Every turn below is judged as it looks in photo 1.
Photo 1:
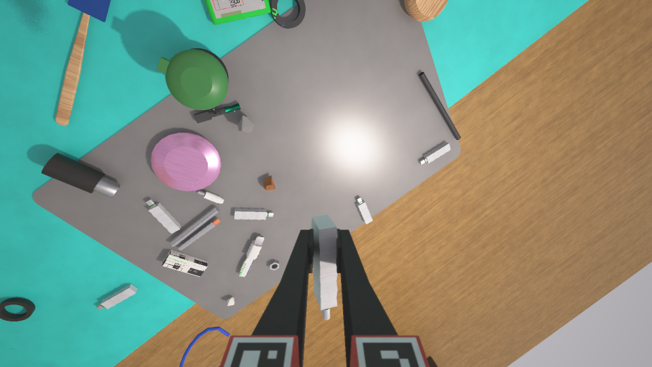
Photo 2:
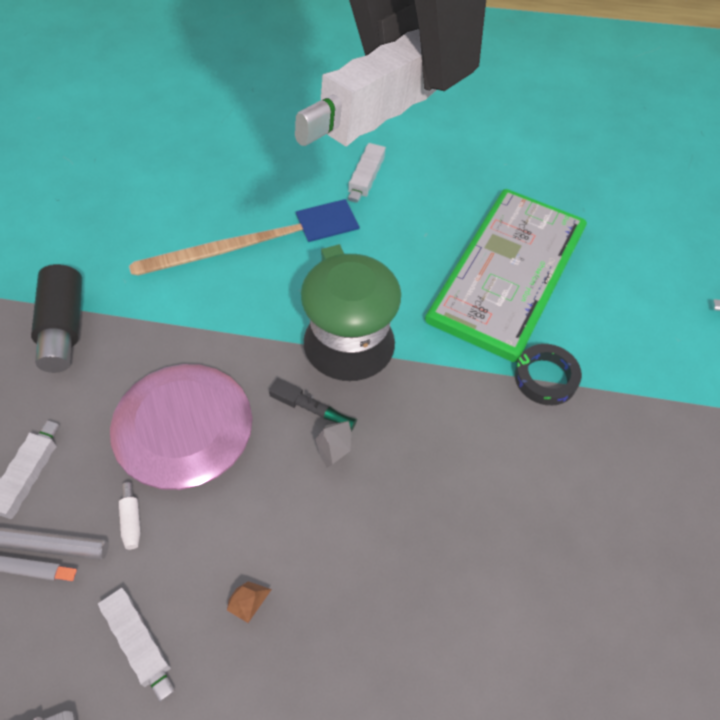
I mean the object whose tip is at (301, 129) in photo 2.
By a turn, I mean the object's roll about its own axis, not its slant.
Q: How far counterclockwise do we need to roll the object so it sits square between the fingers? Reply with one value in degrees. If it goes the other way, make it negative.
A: -17.3
